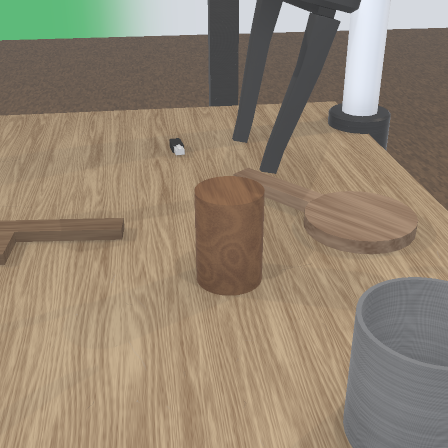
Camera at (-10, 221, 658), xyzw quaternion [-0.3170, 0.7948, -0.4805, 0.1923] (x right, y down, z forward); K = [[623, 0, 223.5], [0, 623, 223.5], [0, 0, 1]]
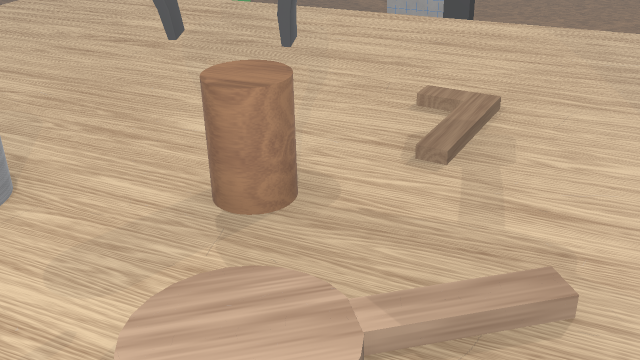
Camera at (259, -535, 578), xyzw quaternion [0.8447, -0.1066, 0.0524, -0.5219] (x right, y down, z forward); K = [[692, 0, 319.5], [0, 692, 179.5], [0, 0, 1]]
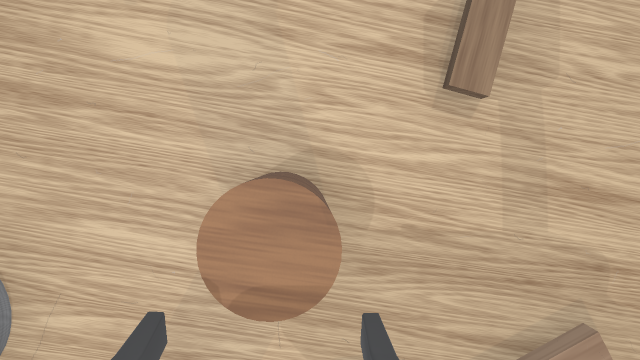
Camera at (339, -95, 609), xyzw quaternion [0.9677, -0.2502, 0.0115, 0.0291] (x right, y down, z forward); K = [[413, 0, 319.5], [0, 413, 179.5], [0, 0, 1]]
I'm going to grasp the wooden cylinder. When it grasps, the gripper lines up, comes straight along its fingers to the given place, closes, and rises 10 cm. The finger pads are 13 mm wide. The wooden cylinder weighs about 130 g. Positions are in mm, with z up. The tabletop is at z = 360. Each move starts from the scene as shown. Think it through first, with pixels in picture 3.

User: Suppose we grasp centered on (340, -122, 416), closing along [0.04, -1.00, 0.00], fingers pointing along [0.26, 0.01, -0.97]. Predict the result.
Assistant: Open fingertips: (299, 147) and (370, 265)
Their height above the table: 56 mm
Way in: clear.
The fingers overlap it by 31 mm from their tips.
They meet a corner or a slope.
That's too steep for friction to hold.
Answer: It slips out as the fingers close.

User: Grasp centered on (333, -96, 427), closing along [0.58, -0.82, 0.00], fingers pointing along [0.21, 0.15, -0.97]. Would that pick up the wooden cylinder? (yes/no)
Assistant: Open fingertips: (226, 135) and (360, 199)
Their height above the table: 67 mm
Way in: clear.
The fingers overlap it by 21 mm from their tips.
They meet a corner or a slope.
That's too steep for friction to hold.
Answer: no
